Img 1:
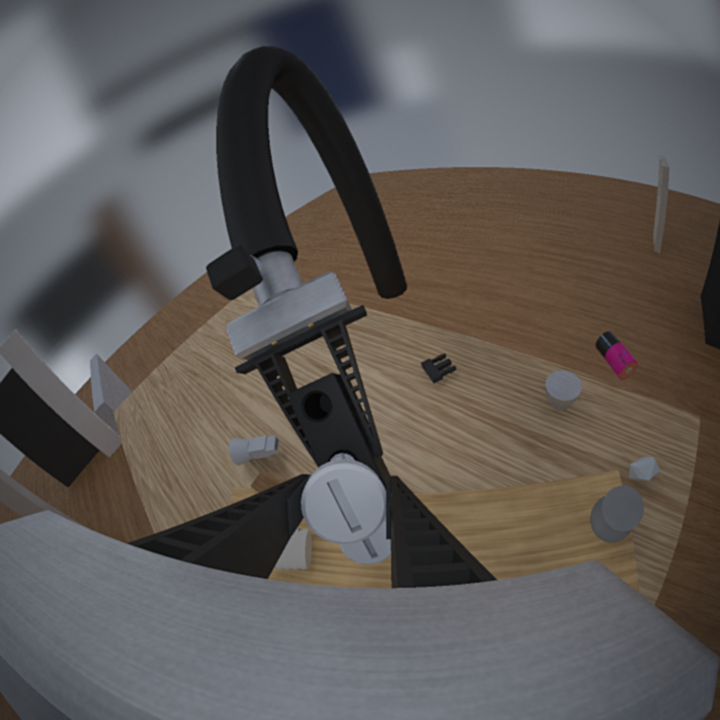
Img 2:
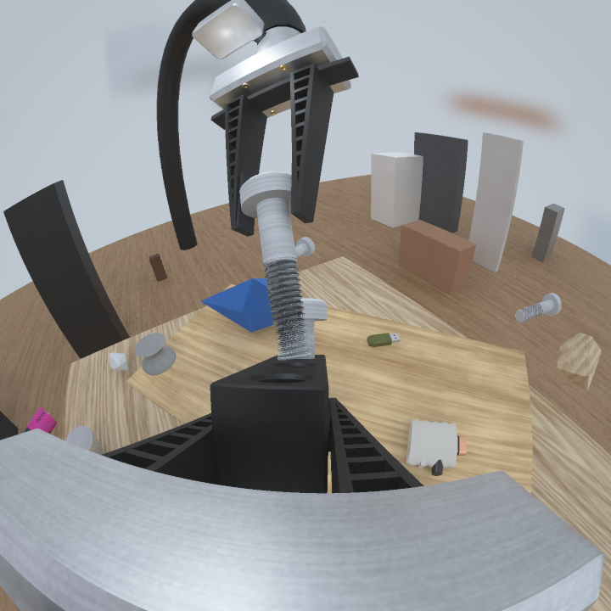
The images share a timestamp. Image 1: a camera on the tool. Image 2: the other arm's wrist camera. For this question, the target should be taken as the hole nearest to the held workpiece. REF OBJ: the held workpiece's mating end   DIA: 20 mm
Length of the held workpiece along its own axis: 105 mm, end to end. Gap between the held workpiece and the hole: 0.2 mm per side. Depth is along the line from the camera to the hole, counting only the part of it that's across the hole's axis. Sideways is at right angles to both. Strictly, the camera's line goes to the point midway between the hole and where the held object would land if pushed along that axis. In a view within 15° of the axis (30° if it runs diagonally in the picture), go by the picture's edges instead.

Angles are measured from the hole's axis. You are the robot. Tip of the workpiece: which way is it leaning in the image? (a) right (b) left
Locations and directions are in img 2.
a
